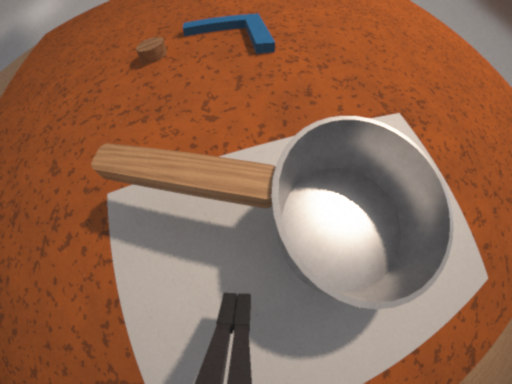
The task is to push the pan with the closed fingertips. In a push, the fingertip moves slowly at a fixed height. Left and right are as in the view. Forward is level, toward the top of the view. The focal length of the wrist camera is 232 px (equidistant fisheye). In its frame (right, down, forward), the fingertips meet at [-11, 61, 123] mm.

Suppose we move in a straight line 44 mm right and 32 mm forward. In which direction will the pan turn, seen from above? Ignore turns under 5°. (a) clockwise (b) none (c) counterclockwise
b

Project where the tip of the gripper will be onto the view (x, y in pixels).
[310, 244]

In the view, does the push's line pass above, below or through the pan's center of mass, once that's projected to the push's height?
Through it

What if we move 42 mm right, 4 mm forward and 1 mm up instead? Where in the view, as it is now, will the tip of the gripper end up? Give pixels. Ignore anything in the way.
[310, 289]
